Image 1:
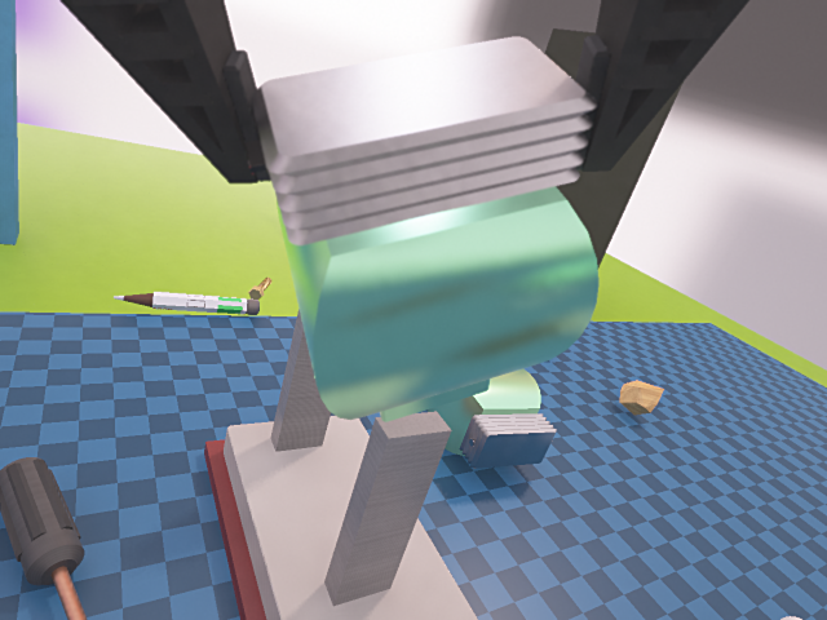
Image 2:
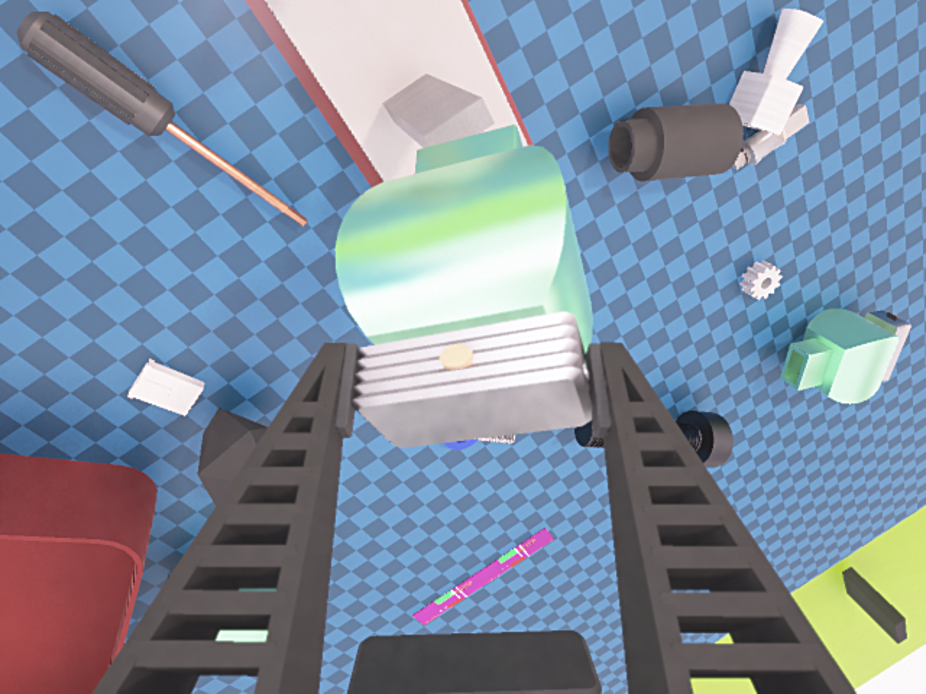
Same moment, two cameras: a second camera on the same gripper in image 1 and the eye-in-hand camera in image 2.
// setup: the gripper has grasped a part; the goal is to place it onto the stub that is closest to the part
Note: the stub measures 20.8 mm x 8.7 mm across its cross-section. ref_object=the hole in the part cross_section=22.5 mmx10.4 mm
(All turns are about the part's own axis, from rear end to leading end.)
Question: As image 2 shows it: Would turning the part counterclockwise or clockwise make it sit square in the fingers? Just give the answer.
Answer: clockwise

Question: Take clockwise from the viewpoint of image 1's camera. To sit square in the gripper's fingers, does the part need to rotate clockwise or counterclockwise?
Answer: clockwise

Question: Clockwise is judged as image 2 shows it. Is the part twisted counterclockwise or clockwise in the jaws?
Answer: counterclockwise

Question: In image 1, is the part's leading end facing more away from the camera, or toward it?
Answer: away
